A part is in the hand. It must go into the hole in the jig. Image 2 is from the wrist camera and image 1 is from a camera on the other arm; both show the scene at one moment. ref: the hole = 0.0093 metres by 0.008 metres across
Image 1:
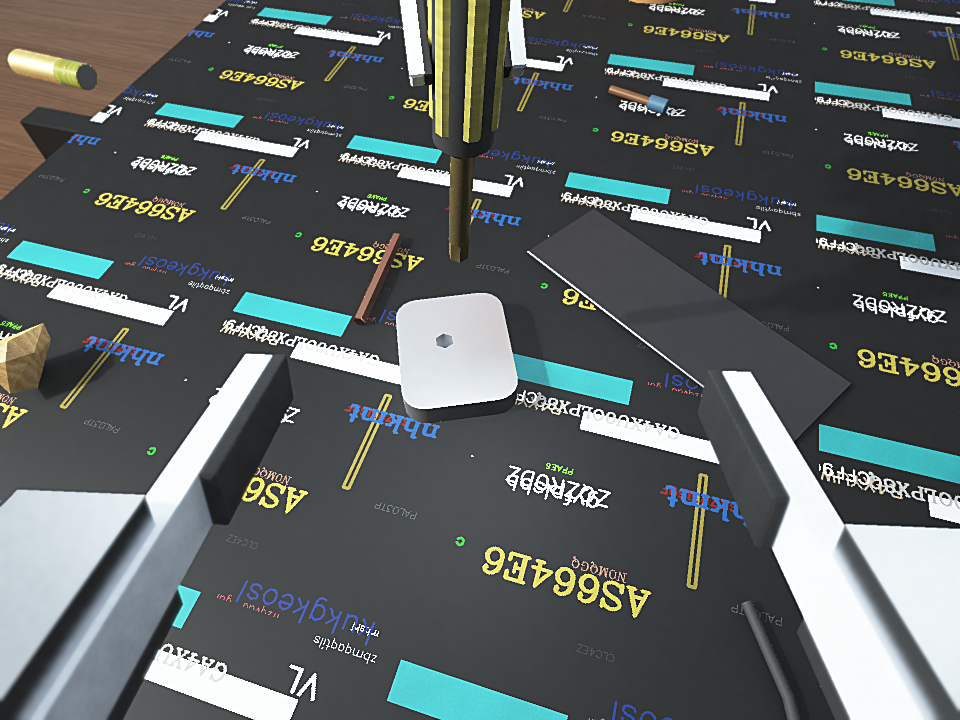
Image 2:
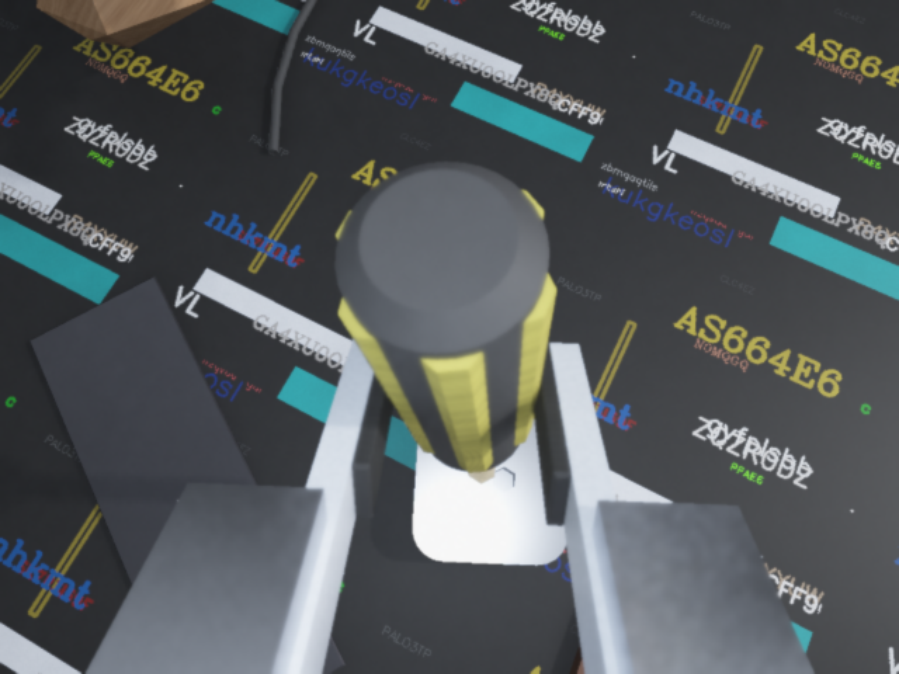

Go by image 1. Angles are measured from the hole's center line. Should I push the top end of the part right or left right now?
Left
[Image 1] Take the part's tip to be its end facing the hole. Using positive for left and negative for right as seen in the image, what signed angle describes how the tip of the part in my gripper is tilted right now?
4°
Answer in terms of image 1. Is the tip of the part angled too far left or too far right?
Too far left
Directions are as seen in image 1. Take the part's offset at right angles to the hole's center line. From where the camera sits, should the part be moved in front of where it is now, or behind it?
in front
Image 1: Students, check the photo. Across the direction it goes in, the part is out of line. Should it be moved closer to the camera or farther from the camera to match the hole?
Closer
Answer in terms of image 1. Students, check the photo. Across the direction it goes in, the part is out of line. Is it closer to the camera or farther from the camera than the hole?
Farther
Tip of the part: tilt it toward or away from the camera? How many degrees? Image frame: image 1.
Toward, 4°
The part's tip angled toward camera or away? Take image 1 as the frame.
away
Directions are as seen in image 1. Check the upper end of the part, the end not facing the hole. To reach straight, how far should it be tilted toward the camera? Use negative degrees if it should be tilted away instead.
-4°
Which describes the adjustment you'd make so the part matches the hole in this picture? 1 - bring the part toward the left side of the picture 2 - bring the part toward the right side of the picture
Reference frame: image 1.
1
